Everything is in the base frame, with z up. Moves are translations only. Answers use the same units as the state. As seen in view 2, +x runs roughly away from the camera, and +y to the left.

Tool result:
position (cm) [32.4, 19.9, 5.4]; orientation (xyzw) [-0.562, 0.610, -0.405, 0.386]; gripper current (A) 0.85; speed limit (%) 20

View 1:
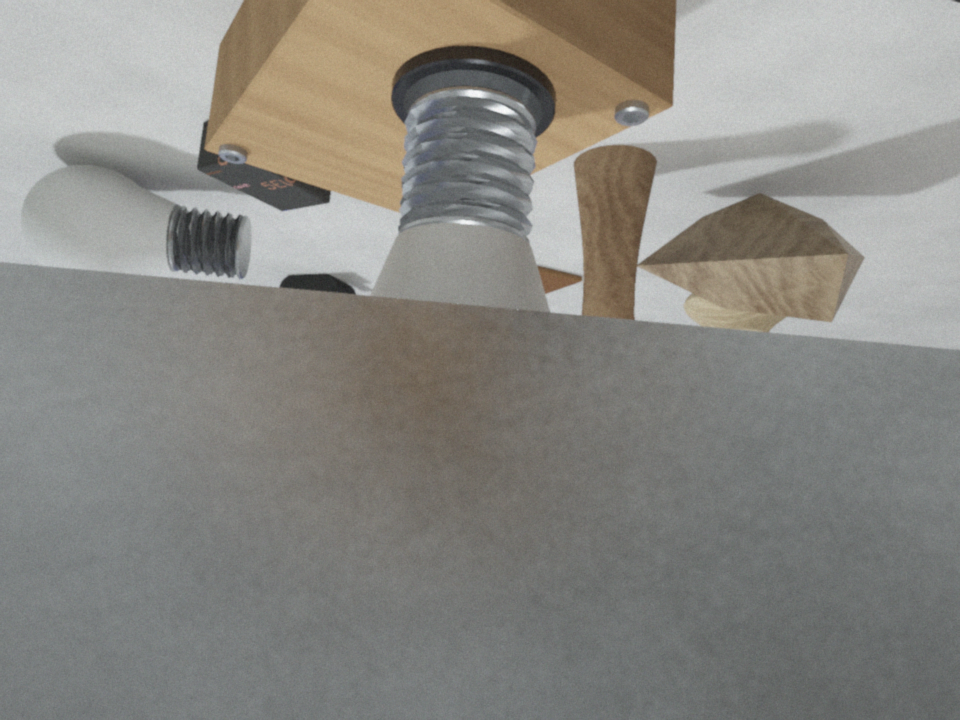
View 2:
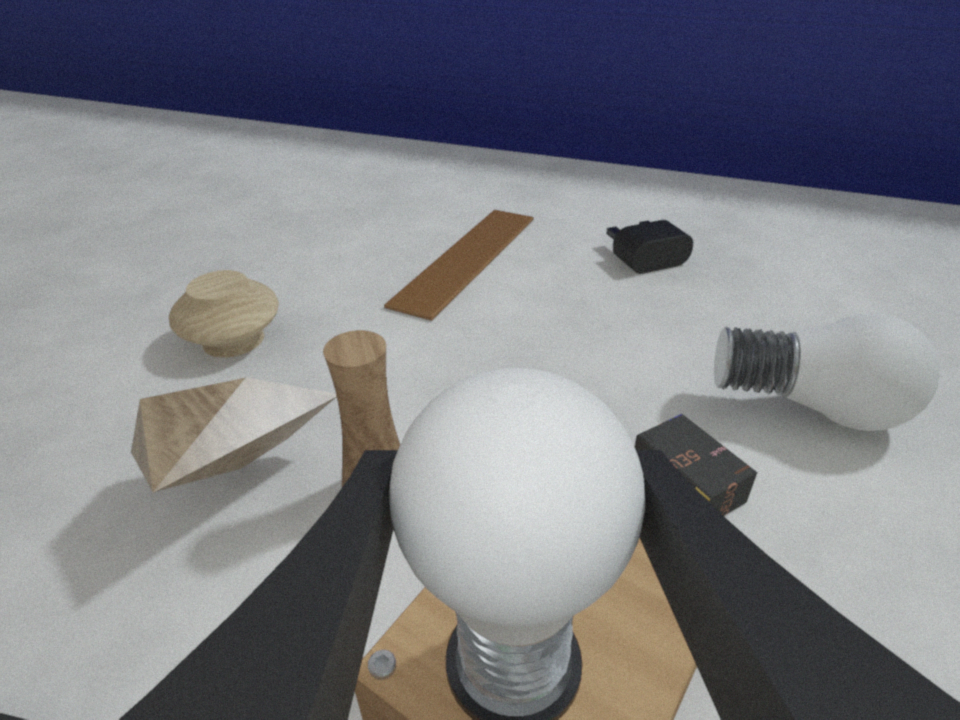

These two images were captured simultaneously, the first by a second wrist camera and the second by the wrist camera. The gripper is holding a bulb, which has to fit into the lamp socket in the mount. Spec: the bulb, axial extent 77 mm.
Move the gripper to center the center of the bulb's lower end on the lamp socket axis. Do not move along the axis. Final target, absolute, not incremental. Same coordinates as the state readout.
[32.4, 19.9, 5.4]

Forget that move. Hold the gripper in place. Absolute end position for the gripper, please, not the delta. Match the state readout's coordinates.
[32.4, 19.9, 5.4]
